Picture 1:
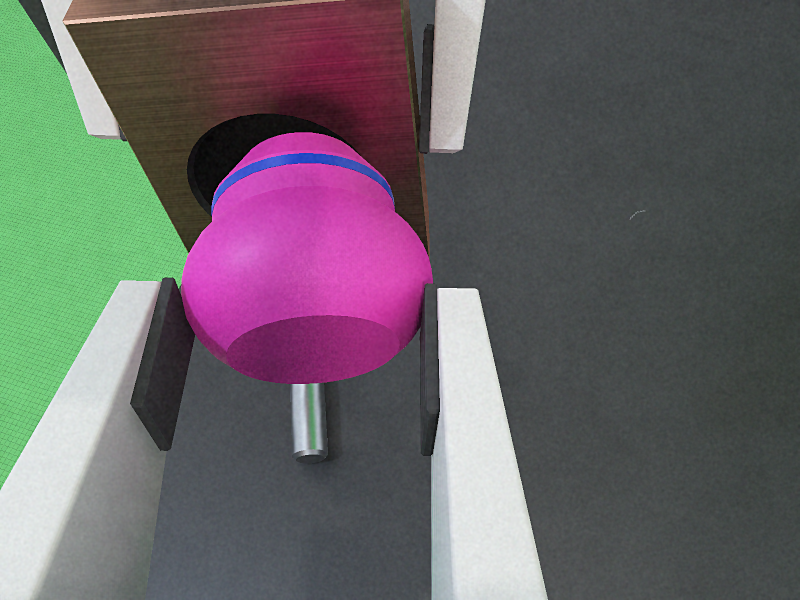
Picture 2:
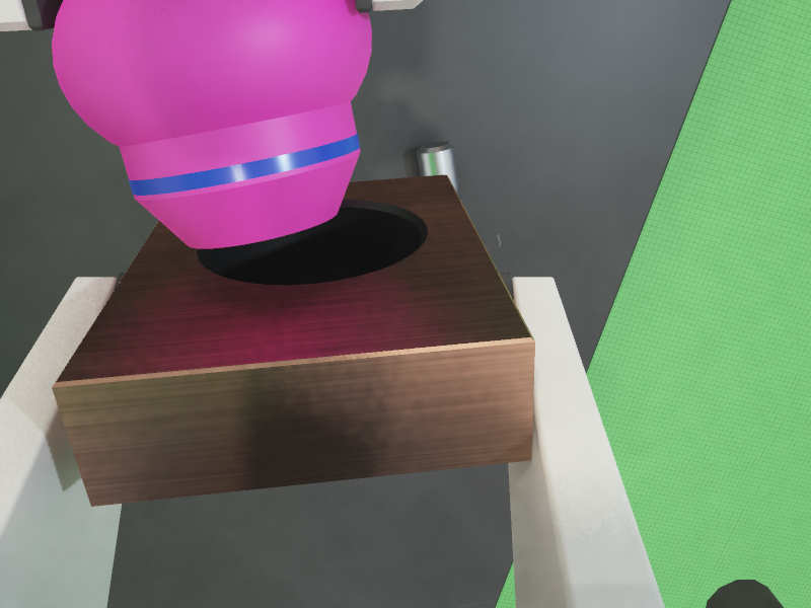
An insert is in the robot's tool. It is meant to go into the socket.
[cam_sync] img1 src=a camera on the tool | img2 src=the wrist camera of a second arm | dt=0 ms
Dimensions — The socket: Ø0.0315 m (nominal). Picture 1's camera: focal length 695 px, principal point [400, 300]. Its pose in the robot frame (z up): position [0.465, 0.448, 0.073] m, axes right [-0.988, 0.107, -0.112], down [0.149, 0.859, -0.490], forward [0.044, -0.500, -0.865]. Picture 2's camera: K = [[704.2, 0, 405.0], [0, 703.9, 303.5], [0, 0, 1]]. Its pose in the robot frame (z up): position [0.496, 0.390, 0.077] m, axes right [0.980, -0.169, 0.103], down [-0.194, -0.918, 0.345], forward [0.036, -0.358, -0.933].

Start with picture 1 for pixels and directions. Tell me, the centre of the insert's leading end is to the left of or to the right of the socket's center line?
Right

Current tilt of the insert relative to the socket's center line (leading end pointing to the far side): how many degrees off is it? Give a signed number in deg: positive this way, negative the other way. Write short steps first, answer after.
If it were straight, the insert would be seen about 45° from end-on
It's seen about 52° from end-on
Its back end leans 52 - 45 = 7° to the far side, so its leading end points to the near side
Final answer: -7

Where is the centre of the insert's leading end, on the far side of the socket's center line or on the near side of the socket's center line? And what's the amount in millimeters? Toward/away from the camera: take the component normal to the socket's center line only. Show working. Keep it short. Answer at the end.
Picture 1: leading end at [302, 172], socket at [281, 187]
Picture 2: leading end at [263, 227], socket at [313, 236]
Let g be the gap along the axis, d the offset away from picture 1's camera, and s the offset to the right in picture 1
s ≈ 3.2 mm
In picture 1 it looks -3.0 mm out along the axis: 0.72 g + 0.69 d - 0.01 s = -3.0
In picture 2 it looks 1.9 mm out along the axis: 0.94 g + 0.33 d + 0.13 s = 1.9
Solving: g = 4.9 mm, d = -9.4 mm
Final answer: 9.4 mm to the near side
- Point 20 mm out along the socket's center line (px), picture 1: [268, 273]
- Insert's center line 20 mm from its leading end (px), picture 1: [309, 275]
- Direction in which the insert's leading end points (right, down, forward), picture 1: [-0.12, -0.89, 0.45]
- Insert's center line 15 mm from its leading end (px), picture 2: [235, 112]
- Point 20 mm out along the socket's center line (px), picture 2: [297, 96]
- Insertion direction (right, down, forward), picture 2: [0.05, 0.89, 0.45]
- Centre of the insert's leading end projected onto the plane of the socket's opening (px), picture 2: [268, 260]
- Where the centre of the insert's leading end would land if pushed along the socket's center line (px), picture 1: [304, 152]

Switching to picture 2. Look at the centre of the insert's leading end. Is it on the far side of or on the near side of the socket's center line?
Near side

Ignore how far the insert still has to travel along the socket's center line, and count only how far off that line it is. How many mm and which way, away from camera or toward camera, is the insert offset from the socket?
7.2 mm toward the camera.
